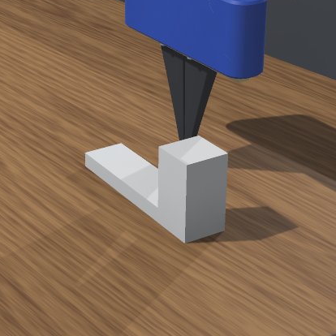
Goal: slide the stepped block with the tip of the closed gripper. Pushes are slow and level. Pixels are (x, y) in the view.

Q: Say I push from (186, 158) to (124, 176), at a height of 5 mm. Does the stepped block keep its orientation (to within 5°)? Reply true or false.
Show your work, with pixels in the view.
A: In the view, it goes mostly left.
The center of mass is at (170, 185). Projected to the push's height, it's at (169, 204).
The push's line passes above the center of mass.
Pushing left, above the center of mass, turns it counterclockwise.
Answer: false
